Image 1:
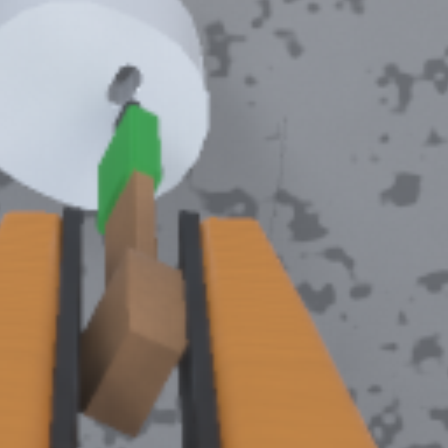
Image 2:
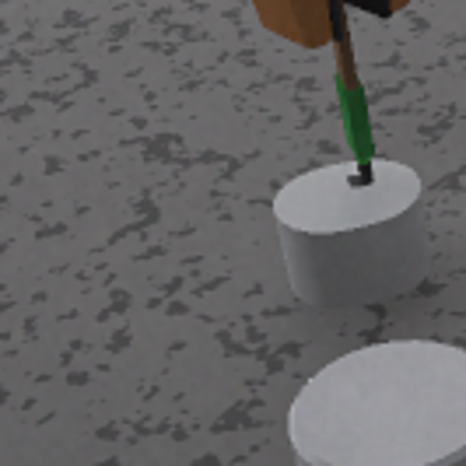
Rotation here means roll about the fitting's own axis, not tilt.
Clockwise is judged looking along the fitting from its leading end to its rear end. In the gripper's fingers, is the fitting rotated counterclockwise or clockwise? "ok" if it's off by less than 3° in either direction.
Counterclockwise

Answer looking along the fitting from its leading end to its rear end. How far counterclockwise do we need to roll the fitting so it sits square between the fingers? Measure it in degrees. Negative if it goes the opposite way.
-25

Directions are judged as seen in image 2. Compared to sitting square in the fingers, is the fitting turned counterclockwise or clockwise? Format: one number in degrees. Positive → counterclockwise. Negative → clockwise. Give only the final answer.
-25

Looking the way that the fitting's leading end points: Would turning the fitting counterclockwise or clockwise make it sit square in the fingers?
Counterclockwise
